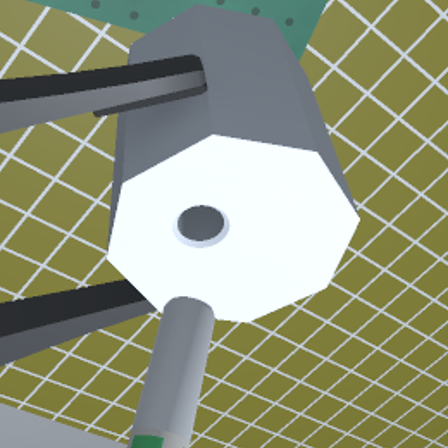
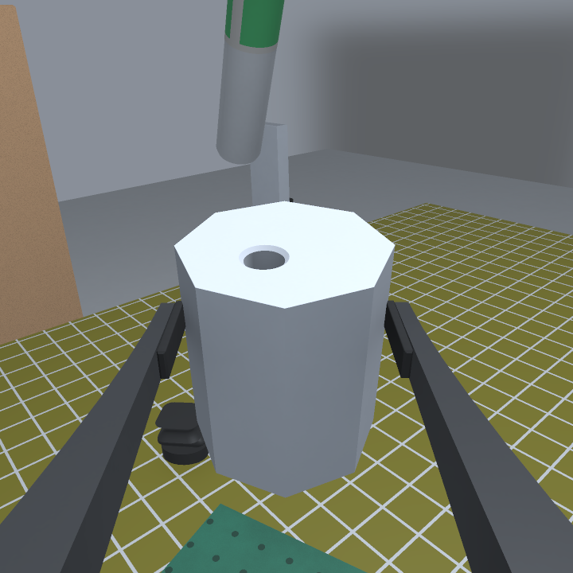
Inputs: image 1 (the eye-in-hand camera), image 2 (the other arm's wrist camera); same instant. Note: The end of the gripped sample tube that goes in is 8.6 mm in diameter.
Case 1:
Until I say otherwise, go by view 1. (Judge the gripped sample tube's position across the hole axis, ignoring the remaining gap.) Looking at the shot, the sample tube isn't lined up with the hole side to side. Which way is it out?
Left

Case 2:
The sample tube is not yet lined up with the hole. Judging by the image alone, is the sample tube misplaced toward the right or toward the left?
Toward the left

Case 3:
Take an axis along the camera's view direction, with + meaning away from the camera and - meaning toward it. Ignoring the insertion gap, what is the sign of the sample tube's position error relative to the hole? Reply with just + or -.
-

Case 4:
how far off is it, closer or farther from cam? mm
closer, 4.1 mm

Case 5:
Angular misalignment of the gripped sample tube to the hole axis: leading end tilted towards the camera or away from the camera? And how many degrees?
12° towards

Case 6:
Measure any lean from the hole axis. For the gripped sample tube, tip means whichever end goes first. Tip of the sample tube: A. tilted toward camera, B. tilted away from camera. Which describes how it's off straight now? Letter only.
A

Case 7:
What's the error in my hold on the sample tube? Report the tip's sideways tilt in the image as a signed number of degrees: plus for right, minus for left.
15°

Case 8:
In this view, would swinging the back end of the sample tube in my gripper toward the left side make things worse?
Yes
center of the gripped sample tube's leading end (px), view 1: (190, 309)
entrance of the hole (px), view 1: (201, 226)
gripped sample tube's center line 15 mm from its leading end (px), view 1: (170, 396)
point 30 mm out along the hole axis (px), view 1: (211, 350)
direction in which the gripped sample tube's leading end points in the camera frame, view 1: [0.20, -0.74, 0.64]
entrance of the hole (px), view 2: (264, 256)
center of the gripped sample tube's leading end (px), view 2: (238, 152)
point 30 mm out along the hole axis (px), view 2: (260, 120)
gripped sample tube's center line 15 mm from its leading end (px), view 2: (246, 79)
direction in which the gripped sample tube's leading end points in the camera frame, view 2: [-0.16, 0.65, 0.74]
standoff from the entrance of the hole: 24.6 mm
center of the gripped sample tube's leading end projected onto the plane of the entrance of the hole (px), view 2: (243, 262)
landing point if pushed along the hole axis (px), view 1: (184, 212)

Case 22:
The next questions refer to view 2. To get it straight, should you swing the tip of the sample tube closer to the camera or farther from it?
closer

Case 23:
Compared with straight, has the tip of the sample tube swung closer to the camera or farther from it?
farther
